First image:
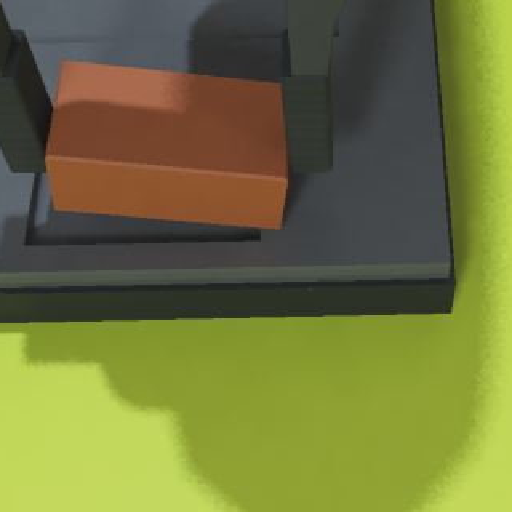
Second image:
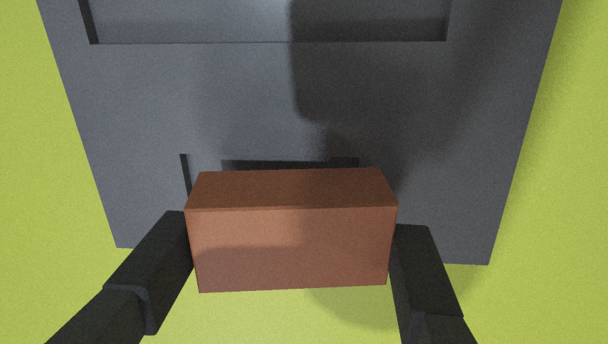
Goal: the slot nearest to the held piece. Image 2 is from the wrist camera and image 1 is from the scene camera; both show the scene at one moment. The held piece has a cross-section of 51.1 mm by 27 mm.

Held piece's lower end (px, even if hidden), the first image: (173, 173)
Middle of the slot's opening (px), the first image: (146, 189)
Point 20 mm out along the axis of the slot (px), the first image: (130, 135)
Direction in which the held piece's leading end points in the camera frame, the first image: [-0.15, 0.44, 0.89]
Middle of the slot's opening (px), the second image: (270, 199)
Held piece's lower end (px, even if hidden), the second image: (291, 207)
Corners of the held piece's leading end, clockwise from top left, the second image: (202, 172), (376, 168), (368, 238), (213, 244)
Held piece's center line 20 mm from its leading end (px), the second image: (293, 251)
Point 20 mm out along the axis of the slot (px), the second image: (257, 238)
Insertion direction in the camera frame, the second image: [0.09, -0.45, 0.89]
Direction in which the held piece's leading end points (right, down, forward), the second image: [-0.06, -0.46, 0.88]
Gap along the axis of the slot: 5.2 mm
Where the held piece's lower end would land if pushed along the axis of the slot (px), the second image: (293, 199)
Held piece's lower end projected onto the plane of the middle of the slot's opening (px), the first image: (177, 186)

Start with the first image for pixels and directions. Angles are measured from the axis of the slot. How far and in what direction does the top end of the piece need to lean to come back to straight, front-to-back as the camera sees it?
3° away from the camera

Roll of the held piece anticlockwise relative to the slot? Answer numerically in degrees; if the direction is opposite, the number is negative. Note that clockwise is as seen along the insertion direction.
-1

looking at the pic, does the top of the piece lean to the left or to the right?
right

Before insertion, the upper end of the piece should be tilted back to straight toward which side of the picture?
Left

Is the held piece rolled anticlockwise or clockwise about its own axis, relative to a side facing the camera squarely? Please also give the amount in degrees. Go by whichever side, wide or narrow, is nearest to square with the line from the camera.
Clockwise, 5°
